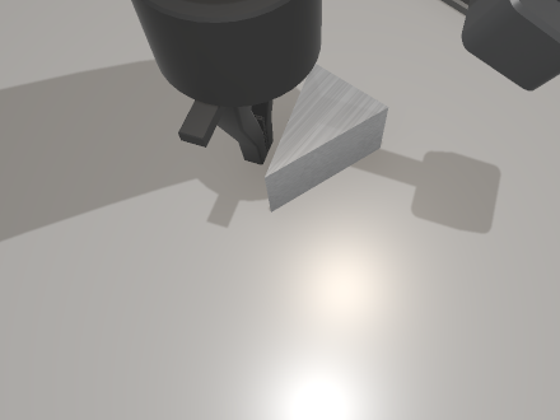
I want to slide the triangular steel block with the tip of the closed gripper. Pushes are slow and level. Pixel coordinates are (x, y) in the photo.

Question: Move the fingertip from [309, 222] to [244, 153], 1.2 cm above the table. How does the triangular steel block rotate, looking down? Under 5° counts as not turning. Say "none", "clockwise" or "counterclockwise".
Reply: clockwise
